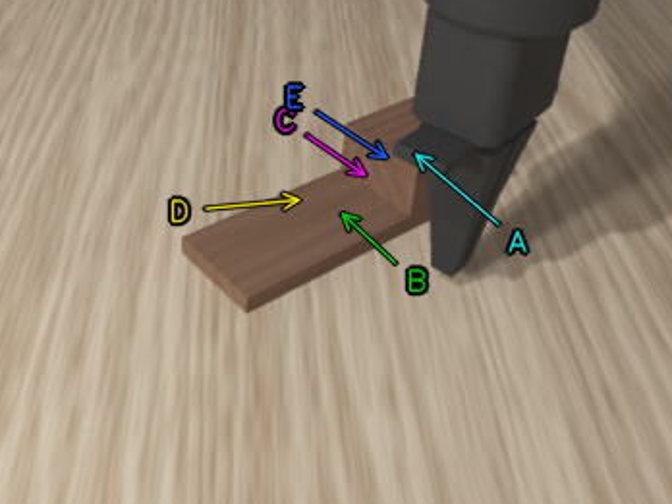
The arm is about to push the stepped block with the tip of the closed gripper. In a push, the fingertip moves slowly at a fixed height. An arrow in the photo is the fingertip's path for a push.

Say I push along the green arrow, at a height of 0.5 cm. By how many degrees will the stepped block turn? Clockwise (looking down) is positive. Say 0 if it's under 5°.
23
